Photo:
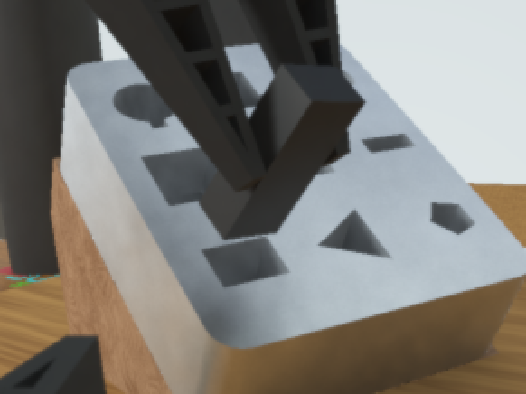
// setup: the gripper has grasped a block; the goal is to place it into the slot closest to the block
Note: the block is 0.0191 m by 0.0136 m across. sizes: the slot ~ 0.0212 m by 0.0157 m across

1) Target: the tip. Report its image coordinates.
x=237, y=218
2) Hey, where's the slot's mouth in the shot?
x=245, y=261
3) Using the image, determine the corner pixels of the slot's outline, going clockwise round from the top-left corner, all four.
x=200, y=249, x=266, y=236, x=290, y=272, x=223, y=288
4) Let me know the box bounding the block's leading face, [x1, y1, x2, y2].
[198, 198, 276, 240]
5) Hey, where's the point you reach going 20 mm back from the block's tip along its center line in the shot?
x=271, y=165
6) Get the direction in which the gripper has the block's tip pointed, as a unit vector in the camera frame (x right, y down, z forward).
[-0.51, 0.63, 0.58]
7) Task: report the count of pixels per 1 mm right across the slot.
3.5
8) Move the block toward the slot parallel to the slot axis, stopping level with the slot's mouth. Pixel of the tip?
x=227, y=265
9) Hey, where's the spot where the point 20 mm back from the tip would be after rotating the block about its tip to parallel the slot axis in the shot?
x=250, y=161
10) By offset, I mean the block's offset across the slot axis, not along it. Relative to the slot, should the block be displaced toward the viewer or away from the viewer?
Away from the viewer
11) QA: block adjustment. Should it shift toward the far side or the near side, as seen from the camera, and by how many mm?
Far side, 3 mm
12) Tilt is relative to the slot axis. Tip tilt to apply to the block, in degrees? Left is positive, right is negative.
-15.7°
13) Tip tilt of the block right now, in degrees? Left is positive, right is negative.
+15.7°
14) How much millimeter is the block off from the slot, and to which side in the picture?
5 mm to the left
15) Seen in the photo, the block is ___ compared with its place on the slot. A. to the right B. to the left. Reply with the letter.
B
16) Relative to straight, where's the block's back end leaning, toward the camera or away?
It's leaning away from the camera.
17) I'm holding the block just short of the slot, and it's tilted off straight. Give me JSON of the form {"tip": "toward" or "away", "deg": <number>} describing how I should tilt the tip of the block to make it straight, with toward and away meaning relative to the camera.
{"tip": "away", "deg": 3.4}
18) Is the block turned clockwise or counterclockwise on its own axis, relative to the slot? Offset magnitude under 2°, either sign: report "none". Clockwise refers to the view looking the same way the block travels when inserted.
counterclockwise
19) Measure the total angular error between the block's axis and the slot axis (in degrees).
16.1
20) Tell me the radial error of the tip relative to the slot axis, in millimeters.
6
